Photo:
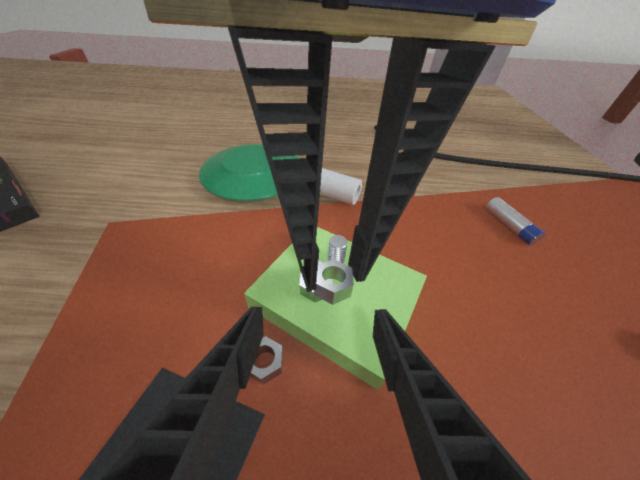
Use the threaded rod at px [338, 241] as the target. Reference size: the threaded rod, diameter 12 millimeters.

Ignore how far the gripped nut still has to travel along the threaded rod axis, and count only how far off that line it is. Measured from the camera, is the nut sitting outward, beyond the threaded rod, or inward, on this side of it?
Inward
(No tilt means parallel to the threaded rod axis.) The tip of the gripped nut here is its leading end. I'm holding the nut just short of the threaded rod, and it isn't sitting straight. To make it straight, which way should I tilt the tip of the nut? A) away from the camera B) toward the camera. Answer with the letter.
A
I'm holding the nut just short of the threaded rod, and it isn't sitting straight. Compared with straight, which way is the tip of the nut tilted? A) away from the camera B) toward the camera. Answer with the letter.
B
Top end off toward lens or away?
away
